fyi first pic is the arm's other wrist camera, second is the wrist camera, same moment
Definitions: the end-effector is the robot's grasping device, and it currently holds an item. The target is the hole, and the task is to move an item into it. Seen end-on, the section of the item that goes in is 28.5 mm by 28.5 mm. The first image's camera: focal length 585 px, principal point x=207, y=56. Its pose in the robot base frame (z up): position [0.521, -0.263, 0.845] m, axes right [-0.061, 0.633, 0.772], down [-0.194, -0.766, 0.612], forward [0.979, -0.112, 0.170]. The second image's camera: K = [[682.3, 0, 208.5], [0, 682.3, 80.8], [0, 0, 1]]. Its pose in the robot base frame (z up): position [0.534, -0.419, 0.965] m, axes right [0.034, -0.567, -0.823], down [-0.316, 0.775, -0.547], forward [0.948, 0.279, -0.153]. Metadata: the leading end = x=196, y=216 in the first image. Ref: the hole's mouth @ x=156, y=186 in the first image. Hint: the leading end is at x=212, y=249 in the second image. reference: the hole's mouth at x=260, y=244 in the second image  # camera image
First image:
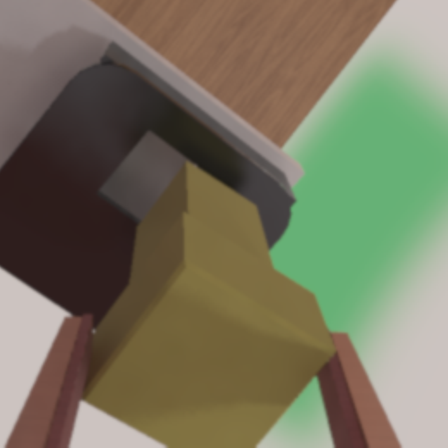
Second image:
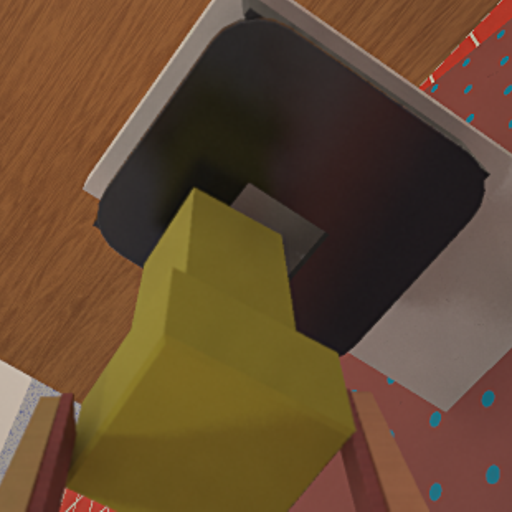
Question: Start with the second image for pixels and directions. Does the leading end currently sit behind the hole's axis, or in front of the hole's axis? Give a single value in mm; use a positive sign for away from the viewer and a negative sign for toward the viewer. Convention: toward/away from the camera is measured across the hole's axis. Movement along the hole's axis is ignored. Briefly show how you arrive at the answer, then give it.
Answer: The second image: leading end at x=212, y=249, hole at x=260, y=244
The first image: leading end at x=196, y=216, hole at x=156, y=186
Let g be the gap along the axis, d the offset away from the second image's camera, and s the offset to the right in the second image
s ≈ -14.1 mm
In the second image it looks 0.3 mm out along the axis: 0.52 g + 0.85 d + 0.05 s = 0.3
In the first image it looks 8.7 mm out along the axis: 0.42 g - 0.91 d + 0.05 s = 8.7
Solving: g = 10.7 mm, d = -5.4 mm
Answer: -5.4

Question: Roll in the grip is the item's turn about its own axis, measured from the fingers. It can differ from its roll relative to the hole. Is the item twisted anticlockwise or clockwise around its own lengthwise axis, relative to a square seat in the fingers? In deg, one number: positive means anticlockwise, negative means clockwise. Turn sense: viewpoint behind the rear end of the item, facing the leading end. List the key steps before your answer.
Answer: Across its leading end, its midline runs from x=168, y=226 to x=254, y=272
Square in the fingers, that would run from x=162, y=249 to x=262, y=250
So it's rolled about 31° clockwise
Answer: -31
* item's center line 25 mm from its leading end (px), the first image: x=199, y=256
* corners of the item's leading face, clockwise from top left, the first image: x=186, y=160, x=256, y=205, x=206, y=269, x=137, y=226
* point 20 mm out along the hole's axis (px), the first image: x=153, y=213
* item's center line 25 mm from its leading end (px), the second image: x=210, y=303
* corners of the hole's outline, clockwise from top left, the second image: x=248, y=182, x=329, y=234, x=270, y=303, x=192, y=255
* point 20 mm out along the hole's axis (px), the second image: x=263, y=283
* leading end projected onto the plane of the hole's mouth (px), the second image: x=212, y=230
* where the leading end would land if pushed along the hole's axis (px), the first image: x=195, y=201

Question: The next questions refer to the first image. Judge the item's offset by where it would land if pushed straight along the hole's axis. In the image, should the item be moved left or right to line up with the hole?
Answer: Left

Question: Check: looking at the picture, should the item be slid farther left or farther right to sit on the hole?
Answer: Farther left
